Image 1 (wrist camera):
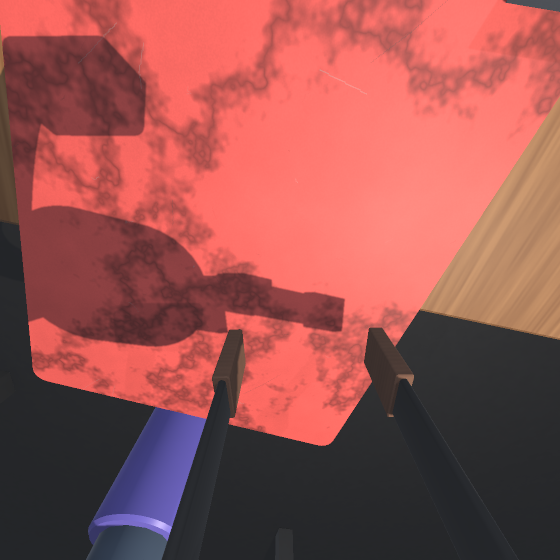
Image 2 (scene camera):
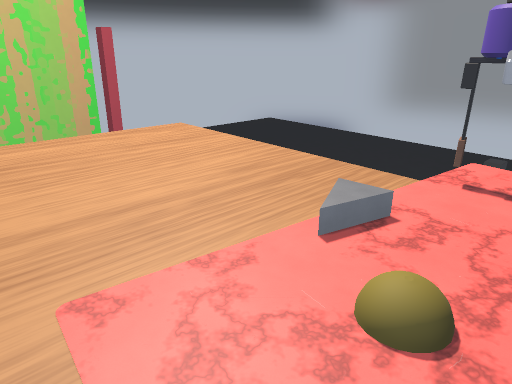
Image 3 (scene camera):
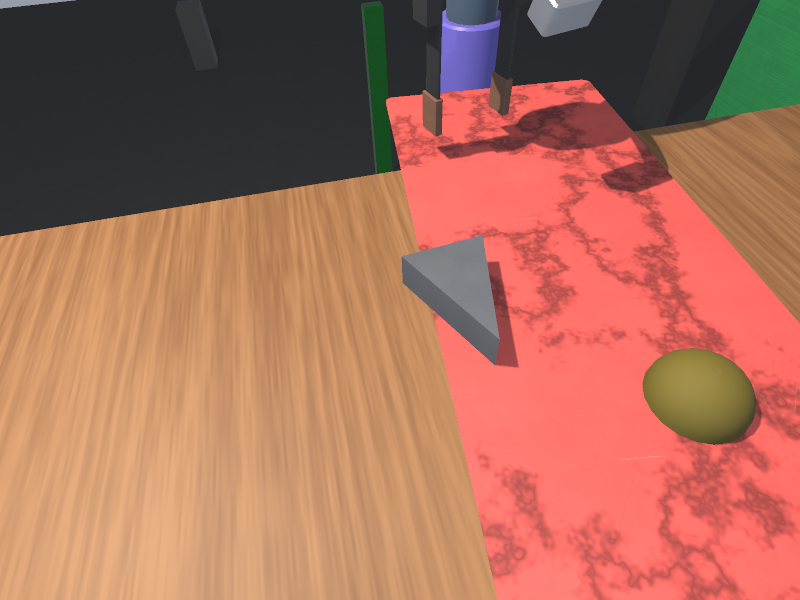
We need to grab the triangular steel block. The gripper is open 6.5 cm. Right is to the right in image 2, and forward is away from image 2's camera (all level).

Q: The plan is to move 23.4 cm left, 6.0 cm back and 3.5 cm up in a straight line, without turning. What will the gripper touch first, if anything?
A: Nothing
